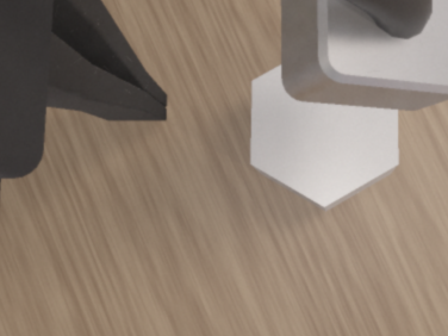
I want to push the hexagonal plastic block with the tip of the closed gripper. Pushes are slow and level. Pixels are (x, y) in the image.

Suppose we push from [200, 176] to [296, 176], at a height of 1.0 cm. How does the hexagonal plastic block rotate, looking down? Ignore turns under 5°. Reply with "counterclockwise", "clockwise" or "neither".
counterclockwise
